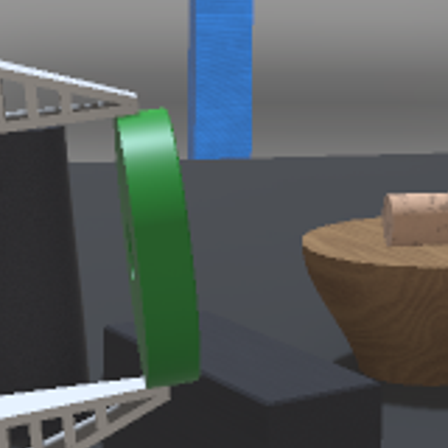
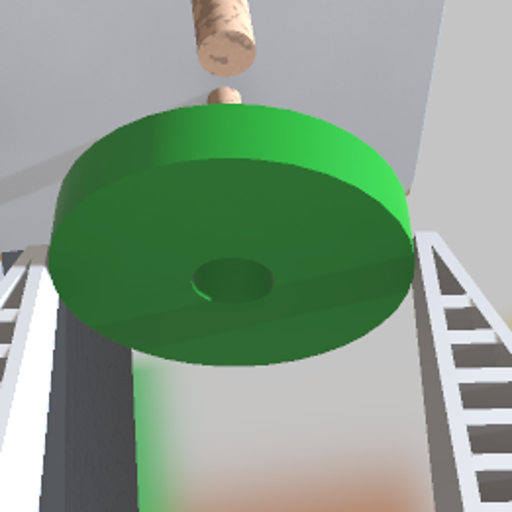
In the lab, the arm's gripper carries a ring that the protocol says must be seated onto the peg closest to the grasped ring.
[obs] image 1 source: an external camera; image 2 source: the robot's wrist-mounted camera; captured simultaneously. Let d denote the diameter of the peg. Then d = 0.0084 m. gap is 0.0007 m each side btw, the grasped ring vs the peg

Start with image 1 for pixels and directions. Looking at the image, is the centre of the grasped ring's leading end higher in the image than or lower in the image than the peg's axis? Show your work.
Leading end at [181, 243], peg at [387, 220]
Gap along the axis ≈ 32.4 mm
Pushed straight on, it lands at [386, 235]
Its miss has a component of 14.2 px down in the image
Scale that way ≈ 6.24 px/mm
Offset = 14.2 / 6.24 = 2.3 mm
Answer: Lower
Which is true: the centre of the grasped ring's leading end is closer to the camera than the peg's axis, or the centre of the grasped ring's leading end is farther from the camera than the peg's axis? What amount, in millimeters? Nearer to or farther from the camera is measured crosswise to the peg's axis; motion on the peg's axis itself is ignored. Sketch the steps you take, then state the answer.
Image 1: leading end at [181, 243], peg at [387, 220]
Image 2: leading end at [233, 230], peg at [227, 54]
Let g be the gap along the axis, d the offset away from image 1's camera, and s the offset downward in image 1
s ≈ 2.3 mm
In image 1 it looks 31.9 mm out along the axis: 0.98 g + 0.2 d = 31.9
In image 2 it looks 20.6 mm out along the axis: 0.65 g - 0.75 d + 0.12 s = 20.6
Solving: g = 32.4 mm, d = 0.9 mm
Answer: Farther, 0.9 mm
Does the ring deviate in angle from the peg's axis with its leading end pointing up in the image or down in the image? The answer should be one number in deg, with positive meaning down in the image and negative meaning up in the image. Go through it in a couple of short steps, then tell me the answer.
Leading end at [181, 243]
10 mm back along its center line: [115, 253]
If it were straight, that would be at [114, 246]
The difference has a component of 7.1 px down in the image
At about 6.55 px/mm, that's 7.1 / 6.55 = 1.1 mm
Its rear end leans asin(1.1 / 10) = 6° that way, so its leading end points up in the image
Answer: -6
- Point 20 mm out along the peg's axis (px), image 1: [262, 225]
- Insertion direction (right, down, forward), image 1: [0.95, 0.00, 0.32]
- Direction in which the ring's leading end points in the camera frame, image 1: [0.94, -0.11, 0.31]
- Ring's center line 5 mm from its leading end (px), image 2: [233, 263]
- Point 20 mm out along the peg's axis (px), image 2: [242, 156]
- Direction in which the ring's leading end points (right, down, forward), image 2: [-0.01, -0.85, 0.53]
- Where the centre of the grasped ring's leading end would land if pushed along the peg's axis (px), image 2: [210, 53]
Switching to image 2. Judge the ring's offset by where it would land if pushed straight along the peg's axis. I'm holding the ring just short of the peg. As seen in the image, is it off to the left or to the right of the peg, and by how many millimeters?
To the left, 2.4 mm
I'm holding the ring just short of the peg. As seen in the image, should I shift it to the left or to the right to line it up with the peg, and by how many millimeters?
To the right, 2.4 mm
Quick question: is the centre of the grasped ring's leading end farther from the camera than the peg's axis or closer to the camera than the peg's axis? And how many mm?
Closer, 0.5 mm
